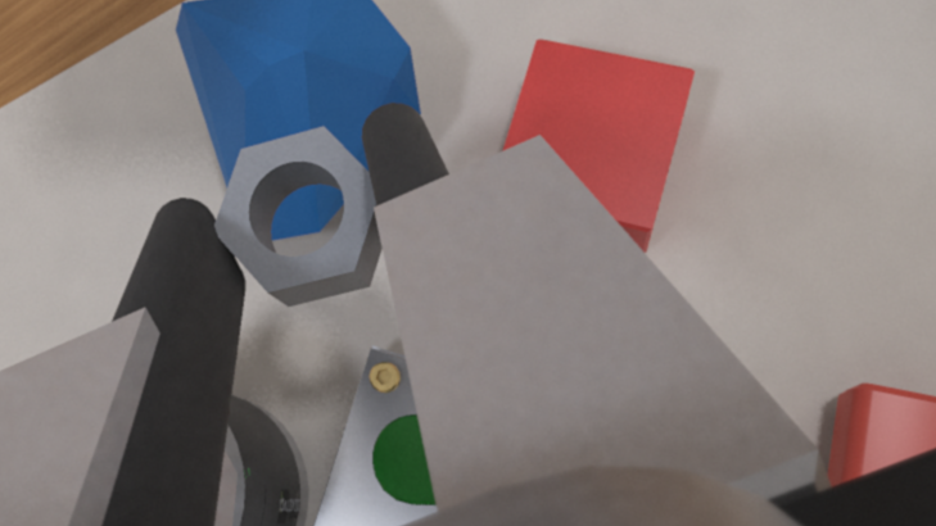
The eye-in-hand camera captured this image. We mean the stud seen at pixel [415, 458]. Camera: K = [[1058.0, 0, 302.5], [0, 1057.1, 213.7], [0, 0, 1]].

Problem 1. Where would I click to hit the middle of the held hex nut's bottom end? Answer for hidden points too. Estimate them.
[315, 228]
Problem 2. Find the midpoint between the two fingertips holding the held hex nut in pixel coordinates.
[302, 209]
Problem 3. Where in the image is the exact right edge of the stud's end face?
[456, 458]
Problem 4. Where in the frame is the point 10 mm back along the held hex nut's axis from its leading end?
[301, 213]
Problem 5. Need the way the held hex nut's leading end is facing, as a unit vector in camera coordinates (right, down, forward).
[0.25, 0.26, 0.93]
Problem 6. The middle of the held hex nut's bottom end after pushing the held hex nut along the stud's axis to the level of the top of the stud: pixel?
[329, 243]
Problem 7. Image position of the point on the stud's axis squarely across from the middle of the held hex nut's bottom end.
[404, 455]
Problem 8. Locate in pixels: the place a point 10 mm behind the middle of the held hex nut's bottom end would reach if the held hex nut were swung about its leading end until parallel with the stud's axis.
[301, 213]
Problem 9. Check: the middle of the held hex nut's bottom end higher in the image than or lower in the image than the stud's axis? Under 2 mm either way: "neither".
higher
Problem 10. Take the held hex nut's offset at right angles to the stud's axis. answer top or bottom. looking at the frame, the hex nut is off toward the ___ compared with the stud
top
